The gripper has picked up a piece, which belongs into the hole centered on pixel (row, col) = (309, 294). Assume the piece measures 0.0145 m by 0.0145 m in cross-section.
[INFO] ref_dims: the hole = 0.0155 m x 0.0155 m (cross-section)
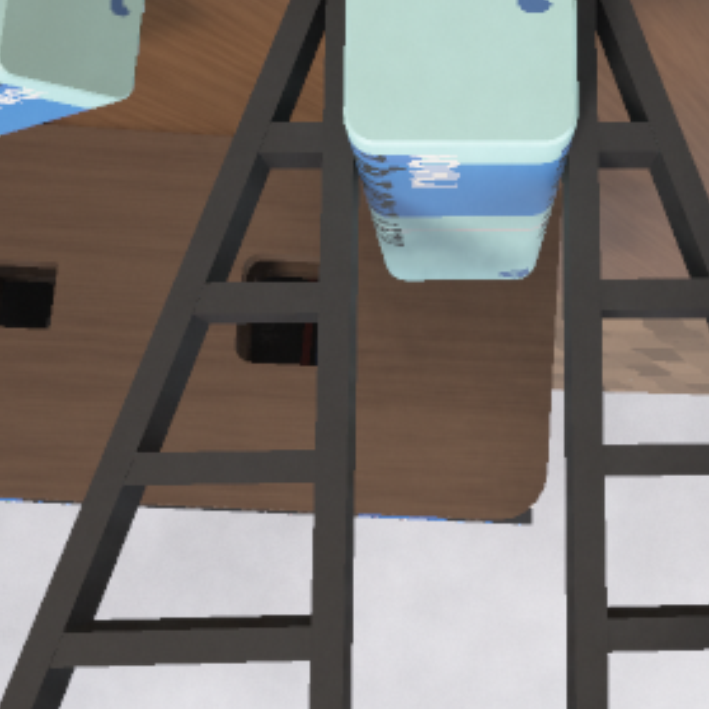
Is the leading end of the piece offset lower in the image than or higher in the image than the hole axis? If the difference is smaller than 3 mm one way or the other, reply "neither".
neither

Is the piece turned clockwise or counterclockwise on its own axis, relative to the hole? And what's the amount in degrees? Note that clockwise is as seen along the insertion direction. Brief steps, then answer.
Across its tip, its midline runs from (386, 206) to (535, 205)
Matched to the hole, that would run from (386, 201) to (535, 210)
So it's rolled about 4° counterclockwise
Answer: Counterclockwise, 4°

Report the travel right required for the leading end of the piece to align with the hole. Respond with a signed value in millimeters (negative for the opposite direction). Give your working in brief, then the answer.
Tip at (461, 205), hole at (294, 309)
Gap along the axis ≈ 82.5 mm
Pushed straight in, it lands at (443, 307)
Its miss has a component of 149.7 px right
Scale that way ≈ 7.06 px/mm
Offset = 149.7 / 7.06 = 21.2 mm
Answer: -21.2

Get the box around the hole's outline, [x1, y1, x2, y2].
[233, 252, 353, 367]

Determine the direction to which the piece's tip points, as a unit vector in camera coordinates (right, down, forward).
[-0.08, 0.26, 0.96]

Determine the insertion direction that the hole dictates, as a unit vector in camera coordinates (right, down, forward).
[-0.11, 0.26, 0.96]

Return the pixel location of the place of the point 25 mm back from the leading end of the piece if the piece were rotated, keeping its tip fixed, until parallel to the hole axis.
(470, 153)
